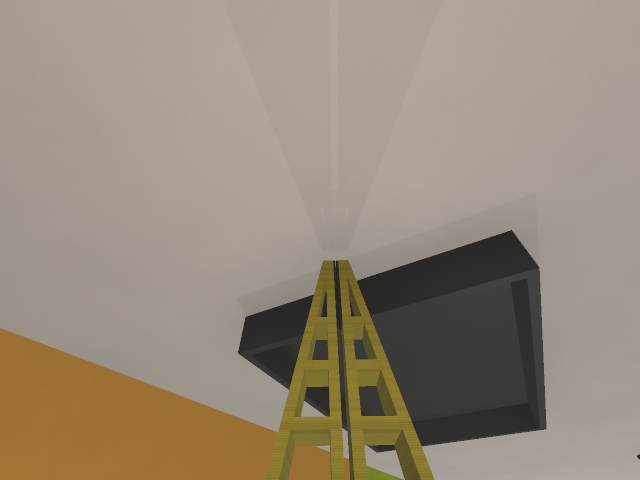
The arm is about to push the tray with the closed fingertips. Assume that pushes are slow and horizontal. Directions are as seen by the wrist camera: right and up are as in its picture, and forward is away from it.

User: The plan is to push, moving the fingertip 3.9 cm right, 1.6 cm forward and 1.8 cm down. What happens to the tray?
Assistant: It slides, and turns clockwise by about 10° (seen from above).
